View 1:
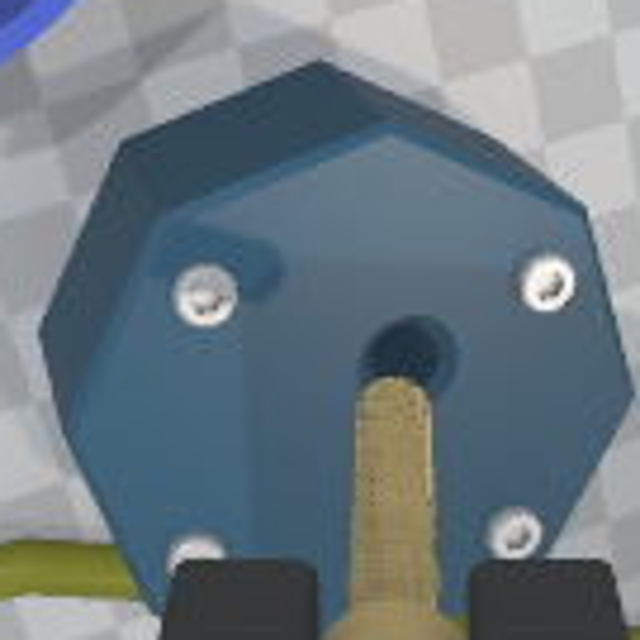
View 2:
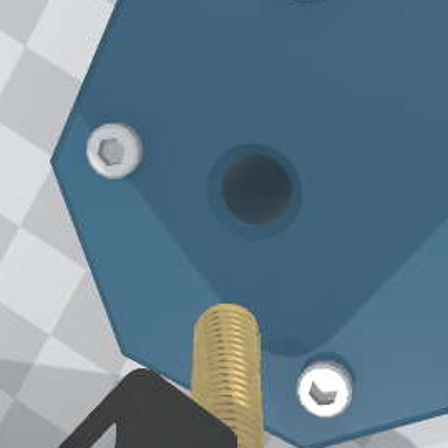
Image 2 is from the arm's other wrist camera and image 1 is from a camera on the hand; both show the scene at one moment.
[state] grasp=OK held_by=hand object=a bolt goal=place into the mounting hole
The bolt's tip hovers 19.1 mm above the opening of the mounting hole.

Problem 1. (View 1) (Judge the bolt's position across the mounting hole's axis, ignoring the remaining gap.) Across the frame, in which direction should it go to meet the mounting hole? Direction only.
right
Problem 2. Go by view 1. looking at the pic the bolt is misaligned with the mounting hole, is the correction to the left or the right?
to the right
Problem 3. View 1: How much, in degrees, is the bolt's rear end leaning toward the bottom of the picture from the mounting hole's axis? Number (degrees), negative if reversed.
0
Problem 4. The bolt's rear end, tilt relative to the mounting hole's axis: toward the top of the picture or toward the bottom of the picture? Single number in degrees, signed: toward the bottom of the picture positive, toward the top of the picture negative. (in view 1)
0
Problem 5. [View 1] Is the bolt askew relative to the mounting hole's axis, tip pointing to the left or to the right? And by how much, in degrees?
Right, 18 deg
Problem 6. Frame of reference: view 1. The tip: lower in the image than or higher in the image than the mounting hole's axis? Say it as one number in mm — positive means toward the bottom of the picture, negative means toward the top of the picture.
-5.6
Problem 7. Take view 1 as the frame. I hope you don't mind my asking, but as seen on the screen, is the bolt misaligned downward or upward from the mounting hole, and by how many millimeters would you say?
Upward, 5.6 mm
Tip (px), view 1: (393, 408)
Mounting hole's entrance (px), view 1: (408, 364)
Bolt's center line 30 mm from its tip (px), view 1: (393, 623)
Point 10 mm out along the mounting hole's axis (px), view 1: (443, 409)
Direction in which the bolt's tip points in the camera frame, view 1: [0.00, -0.35, 0.94]
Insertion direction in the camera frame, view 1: [-0.30, -0.33, 0.89]
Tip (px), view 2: (226, 331)
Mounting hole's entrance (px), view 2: (253, 192)
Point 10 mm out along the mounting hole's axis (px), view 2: (230, 210)
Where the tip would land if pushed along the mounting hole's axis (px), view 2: (271, 280)
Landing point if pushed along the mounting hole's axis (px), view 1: (330, 319)
